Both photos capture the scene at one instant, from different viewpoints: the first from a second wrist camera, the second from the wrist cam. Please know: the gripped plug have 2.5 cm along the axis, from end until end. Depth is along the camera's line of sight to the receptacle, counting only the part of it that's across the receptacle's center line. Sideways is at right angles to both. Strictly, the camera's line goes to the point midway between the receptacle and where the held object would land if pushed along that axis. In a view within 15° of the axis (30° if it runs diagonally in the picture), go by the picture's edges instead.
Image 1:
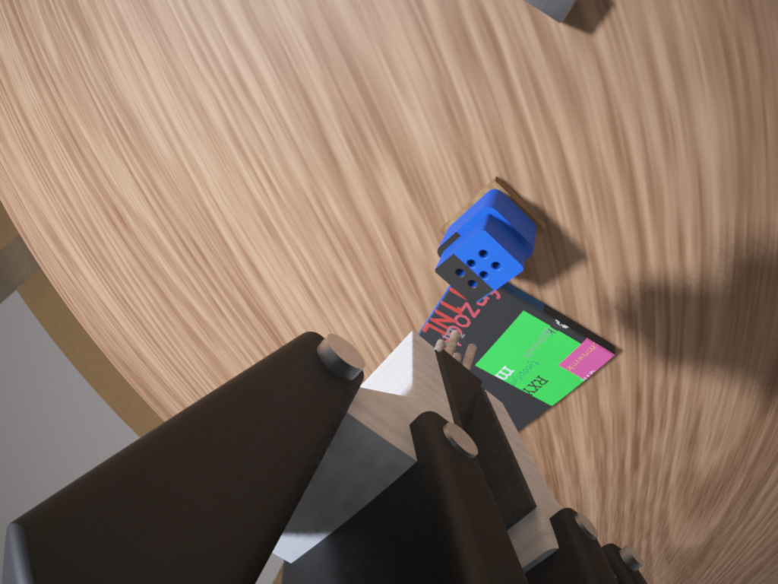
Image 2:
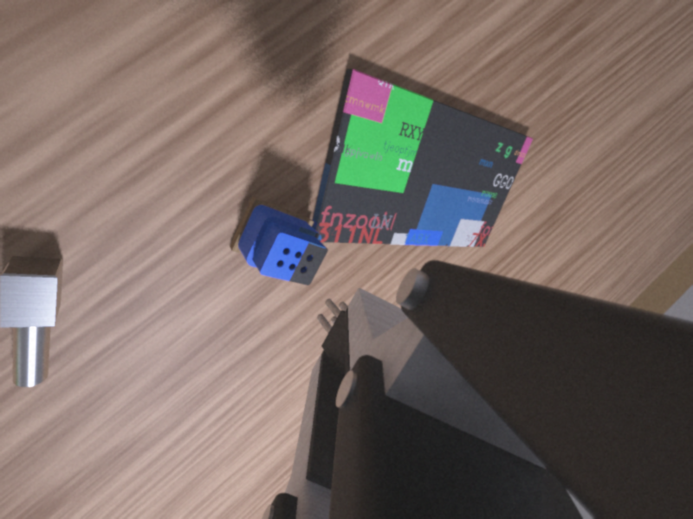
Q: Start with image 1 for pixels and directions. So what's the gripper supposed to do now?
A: It's lined up and straight, so guide it straight in.
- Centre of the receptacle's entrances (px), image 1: (477, 269)
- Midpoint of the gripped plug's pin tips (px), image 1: (449, 349)
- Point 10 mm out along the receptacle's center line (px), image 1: (470, 290)
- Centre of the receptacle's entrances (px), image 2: (295, 260)
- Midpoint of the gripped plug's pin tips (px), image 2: (337, 311)
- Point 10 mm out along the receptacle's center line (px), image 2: (306, 274)
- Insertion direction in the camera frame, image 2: [-0.49, -0.45, 0.75]
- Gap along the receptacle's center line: 32.0 mm
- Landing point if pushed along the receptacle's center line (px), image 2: (295, 260)
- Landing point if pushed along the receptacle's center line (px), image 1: (477, 269)
